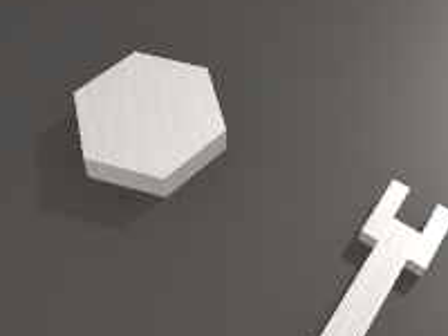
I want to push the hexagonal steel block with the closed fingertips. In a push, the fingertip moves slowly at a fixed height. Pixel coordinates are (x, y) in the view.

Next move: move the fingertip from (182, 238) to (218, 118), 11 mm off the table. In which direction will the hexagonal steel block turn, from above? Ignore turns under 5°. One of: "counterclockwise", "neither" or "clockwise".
counterclockwise
